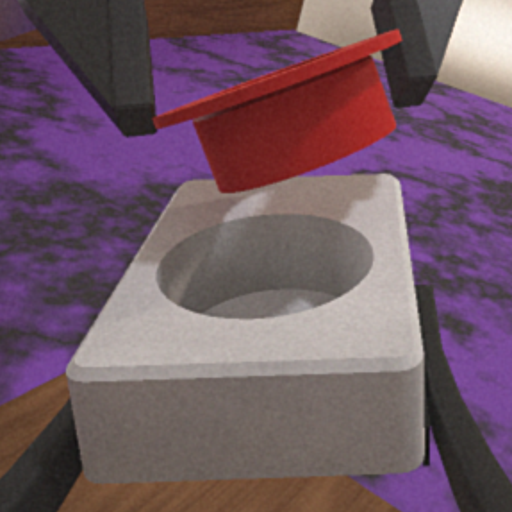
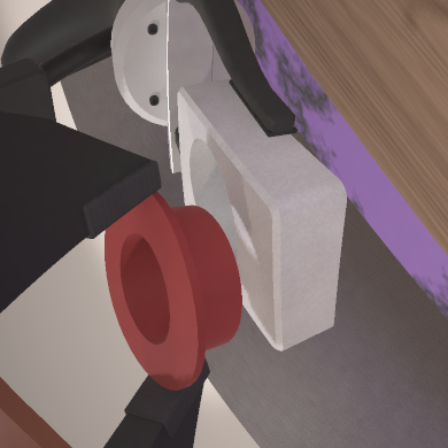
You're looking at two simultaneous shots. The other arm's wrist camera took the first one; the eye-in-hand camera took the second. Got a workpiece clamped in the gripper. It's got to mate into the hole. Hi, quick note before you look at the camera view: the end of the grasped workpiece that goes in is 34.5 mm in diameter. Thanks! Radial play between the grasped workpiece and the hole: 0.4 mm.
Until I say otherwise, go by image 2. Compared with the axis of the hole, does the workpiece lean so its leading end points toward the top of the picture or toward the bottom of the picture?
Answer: Down
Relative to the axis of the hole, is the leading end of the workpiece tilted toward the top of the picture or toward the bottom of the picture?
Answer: Down
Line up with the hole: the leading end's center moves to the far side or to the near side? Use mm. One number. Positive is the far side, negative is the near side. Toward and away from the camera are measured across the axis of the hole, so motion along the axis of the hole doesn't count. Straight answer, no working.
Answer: 9
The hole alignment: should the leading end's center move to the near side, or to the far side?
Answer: Far side
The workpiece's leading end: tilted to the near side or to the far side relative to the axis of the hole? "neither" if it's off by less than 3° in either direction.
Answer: Far side
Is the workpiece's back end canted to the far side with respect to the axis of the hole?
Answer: No
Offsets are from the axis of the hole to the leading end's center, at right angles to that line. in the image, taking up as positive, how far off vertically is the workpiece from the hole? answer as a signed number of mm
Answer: -17 mm
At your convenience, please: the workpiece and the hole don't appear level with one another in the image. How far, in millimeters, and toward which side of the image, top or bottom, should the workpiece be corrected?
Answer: Toward the top, 17 mm
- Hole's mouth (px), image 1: x=267, y=259
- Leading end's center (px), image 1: x=308, y=156
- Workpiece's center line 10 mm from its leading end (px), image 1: x=289, y=105
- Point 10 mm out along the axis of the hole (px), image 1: x=262, y=203
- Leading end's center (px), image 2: x=199, y=276
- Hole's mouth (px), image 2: x=210, y=203
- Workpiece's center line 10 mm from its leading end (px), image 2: x=165, y=284
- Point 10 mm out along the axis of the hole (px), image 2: x=177, y=213
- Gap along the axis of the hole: 11 mm
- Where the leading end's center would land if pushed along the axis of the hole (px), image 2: x=239, y=262
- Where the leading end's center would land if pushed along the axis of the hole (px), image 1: x=311, y=211
